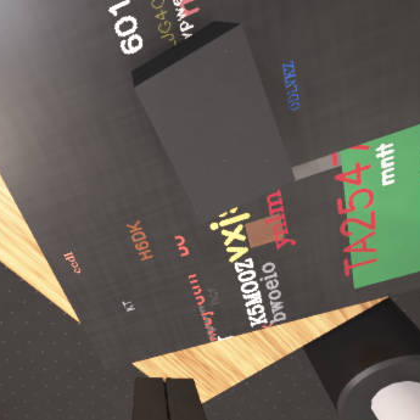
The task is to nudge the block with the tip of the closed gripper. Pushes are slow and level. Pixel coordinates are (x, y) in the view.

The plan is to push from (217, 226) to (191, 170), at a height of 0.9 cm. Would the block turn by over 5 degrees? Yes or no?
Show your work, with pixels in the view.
In the view, it goes mostly up.
The center of mass is at (208, 122). Projected to the push's height, it's at (202, 114).
The push's line passes left of the center of mass.
Pushing up, left of the center of mass, turns it clockwise.
Answer: Yes
